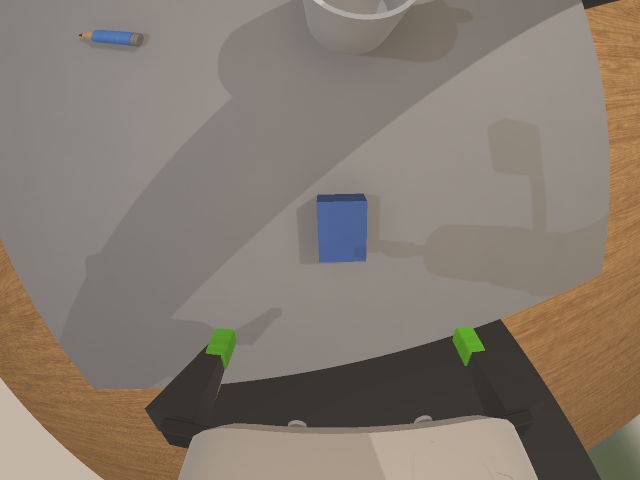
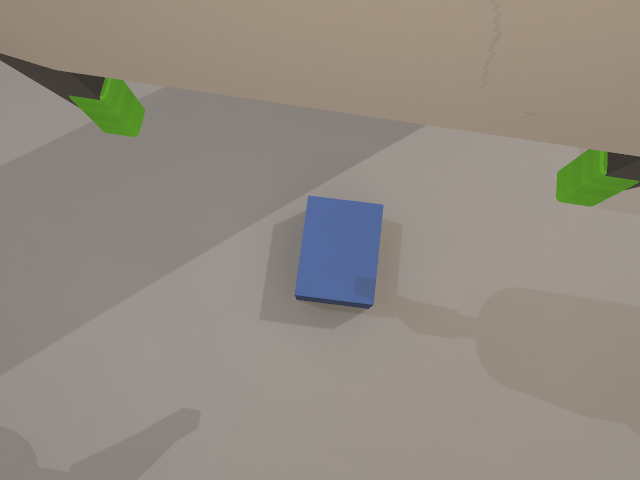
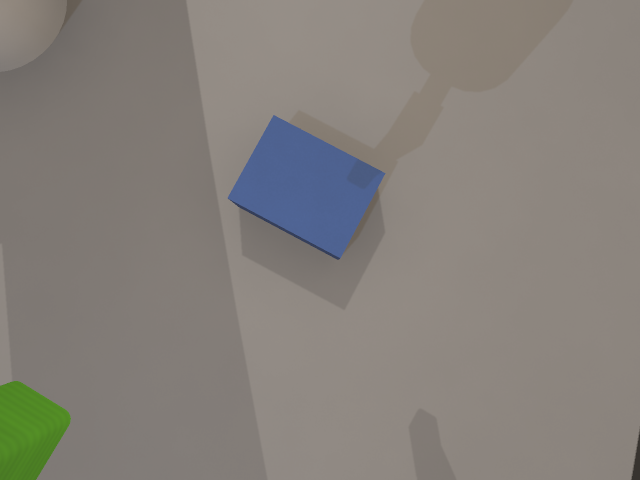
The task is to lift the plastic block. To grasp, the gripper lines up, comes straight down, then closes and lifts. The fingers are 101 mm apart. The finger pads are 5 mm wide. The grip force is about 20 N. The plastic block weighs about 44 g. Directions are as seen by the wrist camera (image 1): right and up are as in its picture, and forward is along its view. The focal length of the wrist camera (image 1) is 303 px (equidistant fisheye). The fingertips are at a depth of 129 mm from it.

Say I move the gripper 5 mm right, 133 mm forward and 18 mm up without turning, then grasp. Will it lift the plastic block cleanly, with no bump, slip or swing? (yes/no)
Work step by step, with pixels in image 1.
Open fingertips: (282, 269) and (397, 269)
Their height above the table: 16 mm
Way in: clear.
Between the pads: nothing. They close 8 mm to the side of it.
Answer: no
